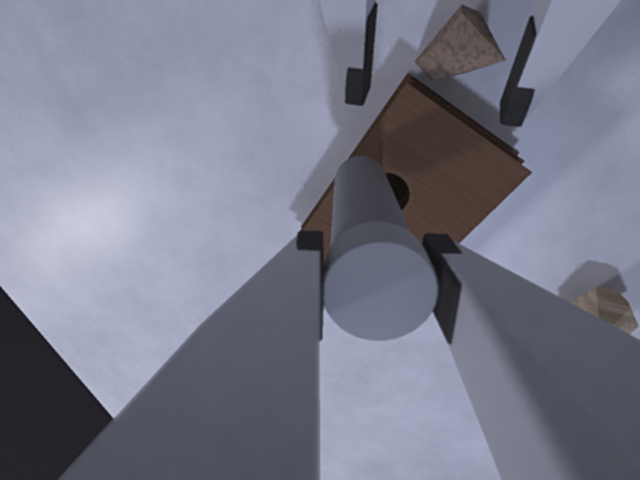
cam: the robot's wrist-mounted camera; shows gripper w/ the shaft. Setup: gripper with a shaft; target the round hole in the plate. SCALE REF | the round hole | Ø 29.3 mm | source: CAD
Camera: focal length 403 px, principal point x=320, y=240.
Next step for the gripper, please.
Swing the shaft's back end 7.3° left and 10.1° away from the camera, pivoting on its tip. Shift the shaft 16.8 mm right and 12.4 mm away from the camera. Then push it straight in.
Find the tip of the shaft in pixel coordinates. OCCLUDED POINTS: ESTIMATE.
x=359, y=180
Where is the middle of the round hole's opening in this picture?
x=385, y=195
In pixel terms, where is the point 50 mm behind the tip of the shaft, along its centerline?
x=364, y=206
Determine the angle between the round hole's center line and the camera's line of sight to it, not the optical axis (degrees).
24.7°
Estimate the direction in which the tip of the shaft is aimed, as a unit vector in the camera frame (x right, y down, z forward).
[0.05, -0.38, 0.92]
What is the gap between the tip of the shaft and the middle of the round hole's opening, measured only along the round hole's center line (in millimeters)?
14.3 mm
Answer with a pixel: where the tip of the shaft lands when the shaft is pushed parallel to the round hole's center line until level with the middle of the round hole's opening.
x=362, y=171
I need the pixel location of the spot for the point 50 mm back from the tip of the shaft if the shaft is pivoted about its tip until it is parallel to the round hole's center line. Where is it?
x=347, y=221
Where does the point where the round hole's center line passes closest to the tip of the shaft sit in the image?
x=384, y=205
